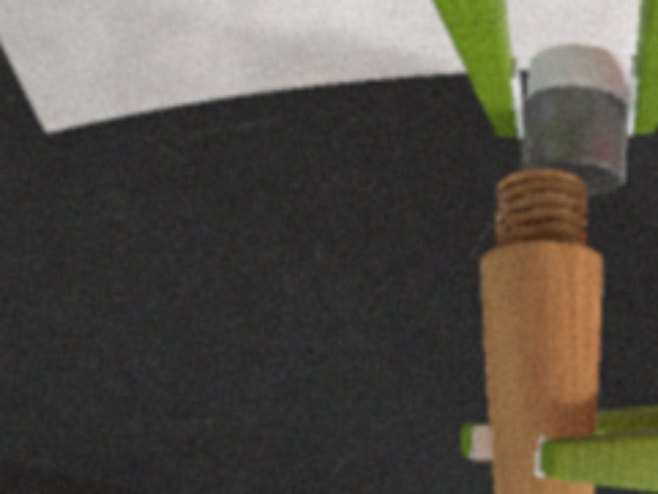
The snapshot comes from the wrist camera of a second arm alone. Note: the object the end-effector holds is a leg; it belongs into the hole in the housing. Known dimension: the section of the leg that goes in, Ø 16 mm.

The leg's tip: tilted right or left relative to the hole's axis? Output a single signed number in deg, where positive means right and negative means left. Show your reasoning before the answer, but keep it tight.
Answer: Tip at (541, 187)
50 mm back along its center line: (543, 480)
If it were straight, that would be at (524, 479)
The difference has a component of 19.5 px right
At about 6.16 px/mm, that's 19.5 / 6.16 = 3.2 mm
Its tail end leans asin(3.2 / 50) = 4° that way, so its tip points left
Answer: -4
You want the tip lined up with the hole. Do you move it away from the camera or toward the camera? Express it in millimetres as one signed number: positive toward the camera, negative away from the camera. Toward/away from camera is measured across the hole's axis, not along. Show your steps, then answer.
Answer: Tip at (541, 187), hole at (571, 179)
Gap along the axis ≈ 5.4 mm
Pushed straight in, it lands at (544, 158)
Its miss has a component of 18.6 px toward the camera
Scale that way ≈ 1.89 px/mm
Offset = 18.6 / 1.89 = 9.8 mm
Answer: -9.8
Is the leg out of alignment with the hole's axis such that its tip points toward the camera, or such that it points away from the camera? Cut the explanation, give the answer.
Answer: away
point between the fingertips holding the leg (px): (503, 449)
